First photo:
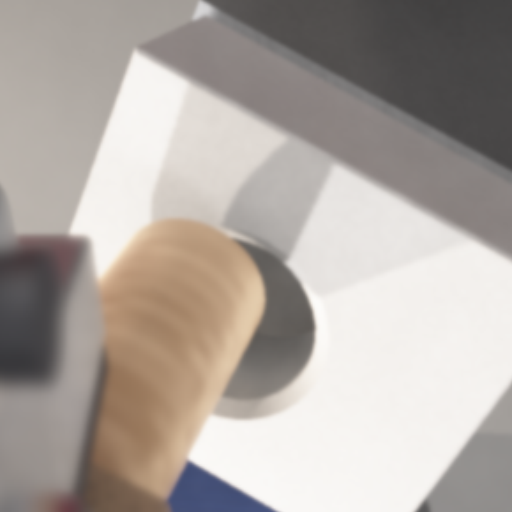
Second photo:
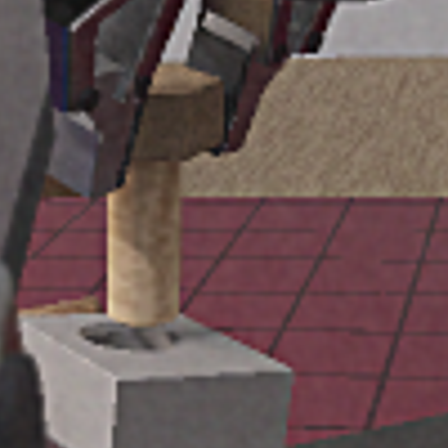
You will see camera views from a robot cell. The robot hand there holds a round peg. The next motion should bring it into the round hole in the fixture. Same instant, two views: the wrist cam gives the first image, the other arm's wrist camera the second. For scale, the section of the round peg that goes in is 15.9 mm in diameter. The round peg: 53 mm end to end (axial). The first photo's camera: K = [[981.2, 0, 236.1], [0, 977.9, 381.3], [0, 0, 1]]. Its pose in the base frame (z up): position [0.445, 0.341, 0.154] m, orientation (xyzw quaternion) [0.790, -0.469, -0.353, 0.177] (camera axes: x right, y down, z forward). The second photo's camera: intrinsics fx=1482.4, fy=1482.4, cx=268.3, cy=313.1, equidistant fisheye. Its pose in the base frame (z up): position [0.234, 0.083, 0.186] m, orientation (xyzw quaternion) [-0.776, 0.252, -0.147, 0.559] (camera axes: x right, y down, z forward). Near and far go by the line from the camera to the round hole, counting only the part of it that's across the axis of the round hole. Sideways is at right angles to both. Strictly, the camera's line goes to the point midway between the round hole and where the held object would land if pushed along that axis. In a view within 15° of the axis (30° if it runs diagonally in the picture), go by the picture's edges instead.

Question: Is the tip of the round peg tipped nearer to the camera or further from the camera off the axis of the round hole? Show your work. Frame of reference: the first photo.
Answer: If it were straight, the round peg would be seen about 32° from end-on
It's seen about 39° from end-on
Its back end leans 39 - 32 = 7° further from the camera, so its tip points nearer to the camera
=> Nearer
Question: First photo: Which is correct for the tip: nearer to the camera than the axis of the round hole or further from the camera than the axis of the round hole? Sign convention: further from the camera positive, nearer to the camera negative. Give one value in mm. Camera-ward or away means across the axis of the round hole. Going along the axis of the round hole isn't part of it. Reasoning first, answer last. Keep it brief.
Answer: The first photo: tip at [193, 282], round hole at [224, 328]
The second photo: tip at [143, 315], round hole at [131, 336]
Let g be the gap along the axis, d the offset away from the first photo's camera, and s the offset to the right in the first photo
s ≈ -5.6 mm
In the first photo it looks -1.8 mm out along the axis: 0.54 g + 0.84 d + 0.04 s = -1.8
In the second photo it looks 5.0 mm out along the axis: 0.97 g - 0.08 d - 0.23 s = 5.0
Solving: g = 3.5 mm, d = -4.1 mm
=> -4.1
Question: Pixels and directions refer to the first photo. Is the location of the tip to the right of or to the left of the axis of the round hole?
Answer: Left
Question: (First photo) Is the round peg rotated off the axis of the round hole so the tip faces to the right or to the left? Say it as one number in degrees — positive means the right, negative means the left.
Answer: -6
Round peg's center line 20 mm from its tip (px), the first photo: [117, 401]
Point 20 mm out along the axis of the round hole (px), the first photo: [152, 419]
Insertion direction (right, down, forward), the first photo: [0.32, -0.47, 0.82]
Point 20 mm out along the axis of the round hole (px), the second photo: [140, 245]
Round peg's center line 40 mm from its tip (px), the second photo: [145, 137]
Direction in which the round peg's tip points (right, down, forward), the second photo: [-0.04, 0.93, 0.36]
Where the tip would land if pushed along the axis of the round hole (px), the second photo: [142, 330]
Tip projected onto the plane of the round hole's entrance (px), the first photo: [205, 269]
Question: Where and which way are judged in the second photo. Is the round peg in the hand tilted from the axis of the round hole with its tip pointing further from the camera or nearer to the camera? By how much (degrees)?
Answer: Further, 8 degrees
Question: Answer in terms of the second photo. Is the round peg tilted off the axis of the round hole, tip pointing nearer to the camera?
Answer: No
